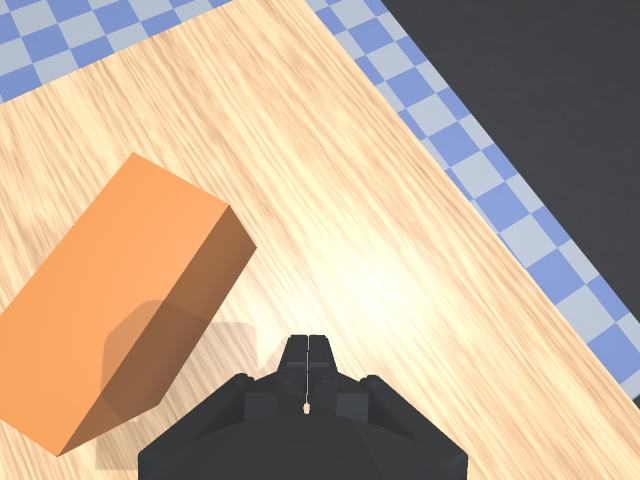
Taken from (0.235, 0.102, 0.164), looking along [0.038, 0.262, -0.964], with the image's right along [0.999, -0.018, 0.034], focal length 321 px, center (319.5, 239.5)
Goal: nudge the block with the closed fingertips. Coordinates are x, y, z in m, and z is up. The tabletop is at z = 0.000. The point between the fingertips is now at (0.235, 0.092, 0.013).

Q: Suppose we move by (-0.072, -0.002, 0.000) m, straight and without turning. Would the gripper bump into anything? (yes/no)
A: yes

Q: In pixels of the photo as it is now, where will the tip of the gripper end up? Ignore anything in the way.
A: (143, 360)

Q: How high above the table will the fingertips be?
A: 0.013 m
